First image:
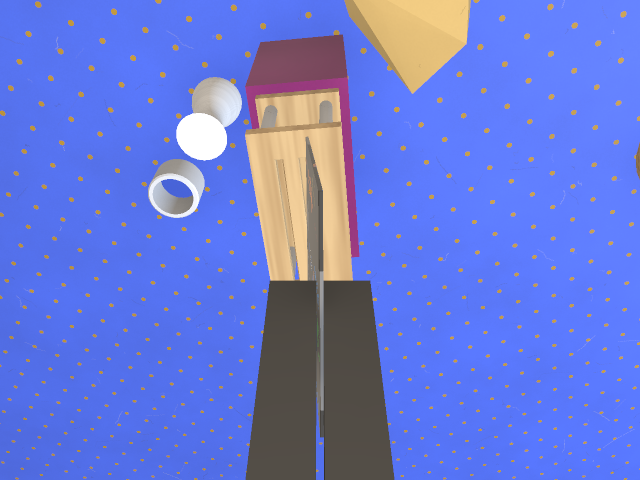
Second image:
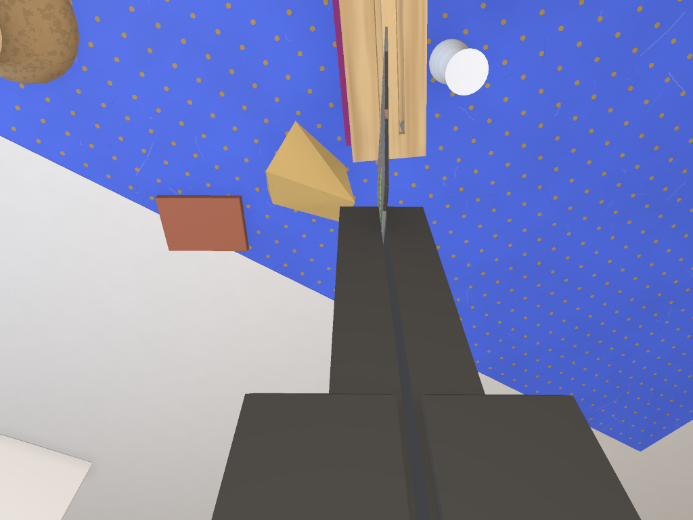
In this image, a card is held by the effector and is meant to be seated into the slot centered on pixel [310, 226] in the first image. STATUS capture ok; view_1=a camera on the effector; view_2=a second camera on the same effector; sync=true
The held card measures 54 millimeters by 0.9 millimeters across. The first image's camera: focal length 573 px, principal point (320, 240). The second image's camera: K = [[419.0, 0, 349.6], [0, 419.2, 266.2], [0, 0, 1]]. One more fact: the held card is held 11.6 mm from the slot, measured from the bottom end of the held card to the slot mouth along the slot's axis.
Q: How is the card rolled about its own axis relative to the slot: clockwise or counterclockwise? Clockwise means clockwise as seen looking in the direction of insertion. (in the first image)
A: clockwise
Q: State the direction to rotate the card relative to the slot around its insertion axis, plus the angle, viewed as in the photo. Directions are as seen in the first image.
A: counterclockwise, 5°
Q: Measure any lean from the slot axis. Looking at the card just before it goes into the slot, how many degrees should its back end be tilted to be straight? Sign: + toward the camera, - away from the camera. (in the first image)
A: -17°
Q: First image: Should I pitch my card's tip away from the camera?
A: No.
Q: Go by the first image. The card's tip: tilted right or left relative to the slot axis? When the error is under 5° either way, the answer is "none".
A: none
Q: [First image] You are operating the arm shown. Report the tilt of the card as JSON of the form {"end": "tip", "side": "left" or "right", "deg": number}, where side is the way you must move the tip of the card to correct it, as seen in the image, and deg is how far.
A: {"end": "tip", "side": "right", "deg": 2}
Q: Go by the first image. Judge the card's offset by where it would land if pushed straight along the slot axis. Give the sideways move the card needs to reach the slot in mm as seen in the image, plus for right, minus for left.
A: +0.8 mm
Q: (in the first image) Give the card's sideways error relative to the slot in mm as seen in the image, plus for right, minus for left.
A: -0.8 mm
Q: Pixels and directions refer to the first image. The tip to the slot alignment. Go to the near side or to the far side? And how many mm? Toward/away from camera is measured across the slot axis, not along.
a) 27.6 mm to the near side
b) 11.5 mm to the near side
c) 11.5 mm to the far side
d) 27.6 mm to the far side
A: c
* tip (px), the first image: (308, 215)
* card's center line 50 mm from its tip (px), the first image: (314, 263)
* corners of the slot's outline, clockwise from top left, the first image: (298, 158), (305, 158), (319, 284), (314, 284)
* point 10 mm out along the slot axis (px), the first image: (309, 241)
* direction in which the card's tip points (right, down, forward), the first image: [-0.05, -0.29, 0.96]
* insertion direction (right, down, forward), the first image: [0.01, -0.55, 0.83]
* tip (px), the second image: (382, 102)
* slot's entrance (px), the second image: (380, 65)
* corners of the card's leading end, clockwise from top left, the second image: (384, 30), (387, 30), (380, 158), (378, 158)
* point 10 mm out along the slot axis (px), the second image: (382, 69)
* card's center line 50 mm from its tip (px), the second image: (381, 182)
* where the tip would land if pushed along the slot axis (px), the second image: (380, 96)
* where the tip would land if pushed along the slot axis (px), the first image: (308, 199)
